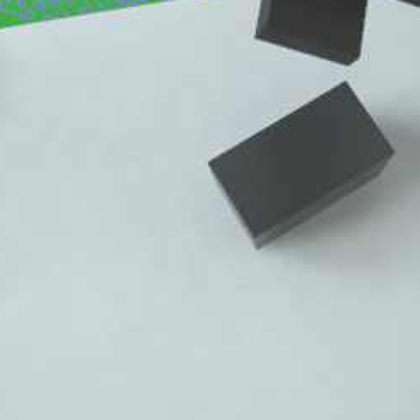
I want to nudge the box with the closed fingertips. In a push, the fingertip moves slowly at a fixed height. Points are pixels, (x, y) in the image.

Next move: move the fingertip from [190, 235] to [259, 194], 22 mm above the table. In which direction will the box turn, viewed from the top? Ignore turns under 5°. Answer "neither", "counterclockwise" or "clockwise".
neither
